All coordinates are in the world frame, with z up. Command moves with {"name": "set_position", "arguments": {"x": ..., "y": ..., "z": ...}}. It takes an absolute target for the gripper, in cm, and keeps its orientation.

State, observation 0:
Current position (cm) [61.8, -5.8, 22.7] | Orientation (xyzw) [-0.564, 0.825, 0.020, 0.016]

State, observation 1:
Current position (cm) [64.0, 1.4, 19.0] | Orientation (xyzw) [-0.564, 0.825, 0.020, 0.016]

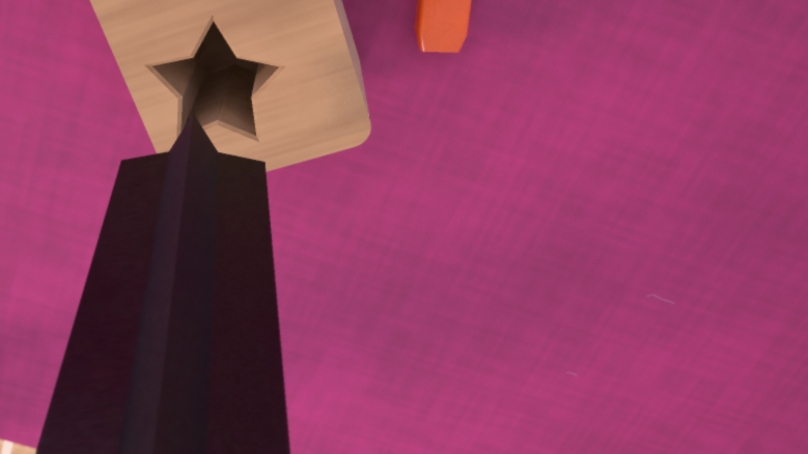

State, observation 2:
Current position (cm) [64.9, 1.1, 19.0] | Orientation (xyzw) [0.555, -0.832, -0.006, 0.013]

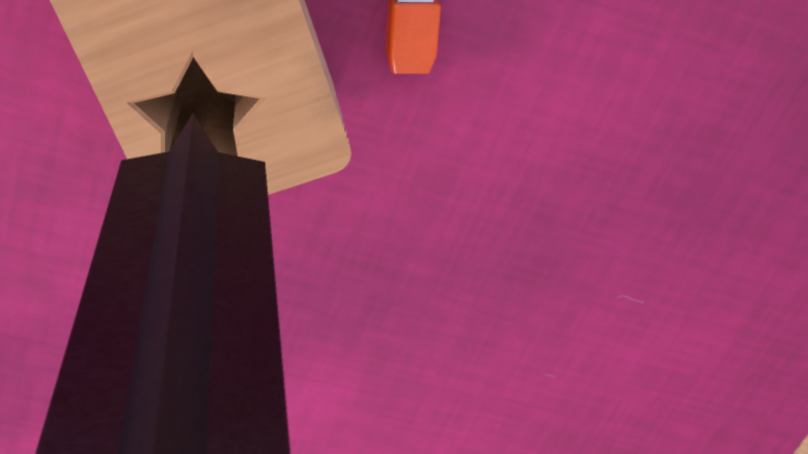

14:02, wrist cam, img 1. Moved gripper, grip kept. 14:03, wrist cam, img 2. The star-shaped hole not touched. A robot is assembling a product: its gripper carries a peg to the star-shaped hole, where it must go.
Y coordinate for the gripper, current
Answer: 1.1 cm
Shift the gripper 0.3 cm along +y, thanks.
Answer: {"name": "set_position", "arguments": {"x": 64.9, "y": 1.4, "z": 19.0}}
